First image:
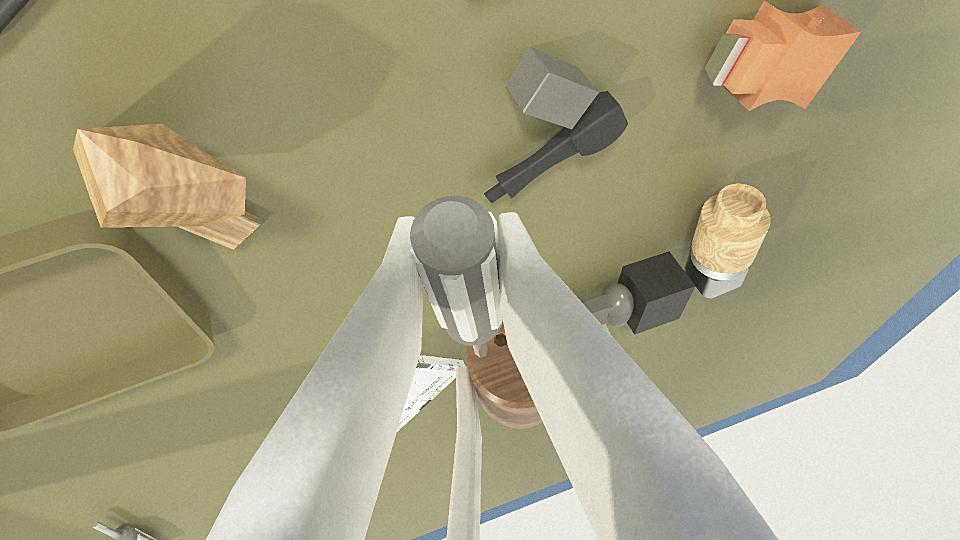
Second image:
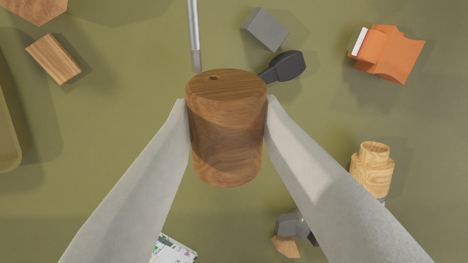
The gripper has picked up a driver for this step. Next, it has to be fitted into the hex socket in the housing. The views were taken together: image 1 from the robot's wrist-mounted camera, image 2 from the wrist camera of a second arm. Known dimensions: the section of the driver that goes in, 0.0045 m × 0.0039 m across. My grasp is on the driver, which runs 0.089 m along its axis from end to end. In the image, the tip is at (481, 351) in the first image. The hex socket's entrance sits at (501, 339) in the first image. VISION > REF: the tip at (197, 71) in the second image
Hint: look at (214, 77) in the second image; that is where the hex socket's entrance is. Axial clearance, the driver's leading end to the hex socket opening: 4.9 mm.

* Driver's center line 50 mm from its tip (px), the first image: (468, 297)
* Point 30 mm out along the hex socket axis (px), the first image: (497, 309)
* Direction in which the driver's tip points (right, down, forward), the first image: [0.07, 0.39, 0.92]
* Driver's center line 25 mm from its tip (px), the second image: (192, 8)
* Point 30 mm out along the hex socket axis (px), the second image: (211, 5)
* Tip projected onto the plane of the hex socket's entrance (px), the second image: (198, 82)
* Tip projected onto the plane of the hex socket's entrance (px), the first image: (482, 355)
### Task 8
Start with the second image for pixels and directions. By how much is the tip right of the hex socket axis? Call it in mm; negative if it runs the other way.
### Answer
-7
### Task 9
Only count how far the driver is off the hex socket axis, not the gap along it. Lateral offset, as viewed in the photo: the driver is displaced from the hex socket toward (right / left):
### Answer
Left
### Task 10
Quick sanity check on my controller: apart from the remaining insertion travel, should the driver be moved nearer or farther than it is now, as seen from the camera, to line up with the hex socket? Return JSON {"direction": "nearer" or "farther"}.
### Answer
{"direction": "farther"}
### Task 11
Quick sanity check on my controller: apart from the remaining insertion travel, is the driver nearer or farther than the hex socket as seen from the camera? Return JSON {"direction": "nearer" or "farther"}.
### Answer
{"direction": "nearer"}
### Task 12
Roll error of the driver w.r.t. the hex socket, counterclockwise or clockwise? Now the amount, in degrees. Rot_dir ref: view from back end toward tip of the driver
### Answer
Counterclockwise, 1 degree
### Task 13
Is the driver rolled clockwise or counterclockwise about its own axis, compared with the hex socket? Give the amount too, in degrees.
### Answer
Counterclockwise, 1 degree
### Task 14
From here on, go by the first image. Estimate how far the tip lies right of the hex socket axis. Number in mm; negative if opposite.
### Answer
-7
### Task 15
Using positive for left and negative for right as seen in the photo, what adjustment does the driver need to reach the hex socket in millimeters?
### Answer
-7 mm
